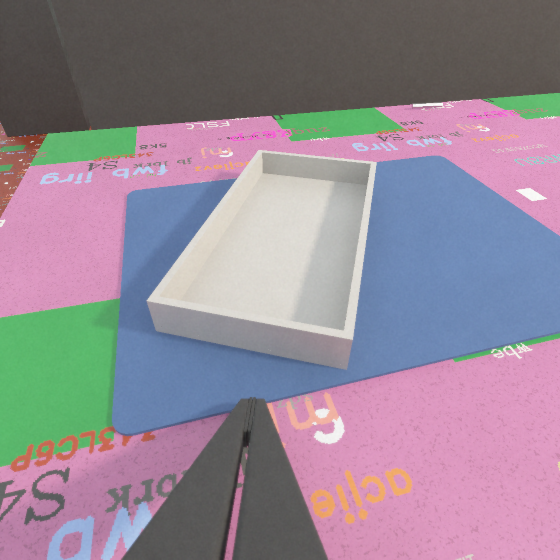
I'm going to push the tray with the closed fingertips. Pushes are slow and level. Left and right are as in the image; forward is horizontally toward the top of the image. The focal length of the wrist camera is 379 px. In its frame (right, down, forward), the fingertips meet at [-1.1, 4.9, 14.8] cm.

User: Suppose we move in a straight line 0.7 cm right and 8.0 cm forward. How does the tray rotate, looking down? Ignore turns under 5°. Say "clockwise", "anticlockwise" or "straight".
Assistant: straight

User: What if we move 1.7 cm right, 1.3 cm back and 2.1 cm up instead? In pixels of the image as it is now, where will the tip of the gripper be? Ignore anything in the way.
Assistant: [298, 405]

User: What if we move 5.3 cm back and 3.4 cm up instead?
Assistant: [234, 533]

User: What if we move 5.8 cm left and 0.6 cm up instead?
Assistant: [99, 395]
